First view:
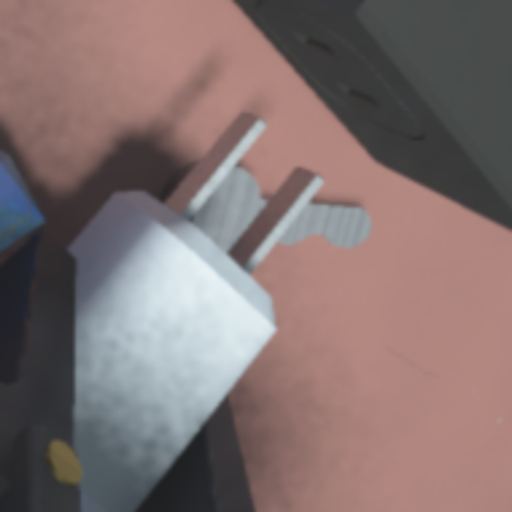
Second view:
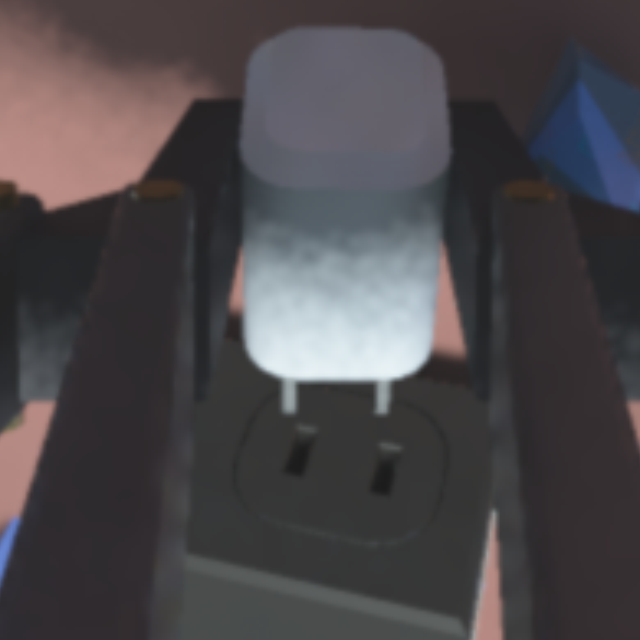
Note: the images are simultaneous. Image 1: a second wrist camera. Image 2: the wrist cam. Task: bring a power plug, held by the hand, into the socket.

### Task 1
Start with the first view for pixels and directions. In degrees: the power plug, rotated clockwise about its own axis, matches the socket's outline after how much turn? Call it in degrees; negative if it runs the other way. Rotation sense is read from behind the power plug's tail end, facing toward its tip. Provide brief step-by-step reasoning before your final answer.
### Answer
Across its tip, its midline runs from x=251, y=113 to x=314, y=175
Matched to the socket, that would run from x=257, y=116 to x=307, y=172
So it's rolled about 14° anticlockwise
Answer: +14
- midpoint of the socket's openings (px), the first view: x=337, y=70
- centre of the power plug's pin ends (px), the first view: x=283, y=144
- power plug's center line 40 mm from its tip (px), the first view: x=106, y=362
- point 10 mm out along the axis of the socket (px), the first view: x=296, y=122
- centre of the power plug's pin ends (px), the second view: x=335, y=394
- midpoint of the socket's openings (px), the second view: x=341, y=459
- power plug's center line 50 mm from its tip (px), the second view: x=345, y=121
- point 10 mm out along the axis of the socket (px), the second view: x=342, y=415
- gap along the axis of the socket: 13.6 mm
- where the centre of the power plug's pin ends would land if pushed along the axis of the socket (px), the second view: x=335, y=456
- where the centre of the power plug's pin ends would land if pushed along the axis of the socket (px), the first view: x=339, y=74
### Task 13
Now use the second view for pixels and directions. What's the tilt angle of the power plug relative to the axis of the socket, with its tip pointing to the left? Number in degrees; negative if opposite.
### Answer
+1
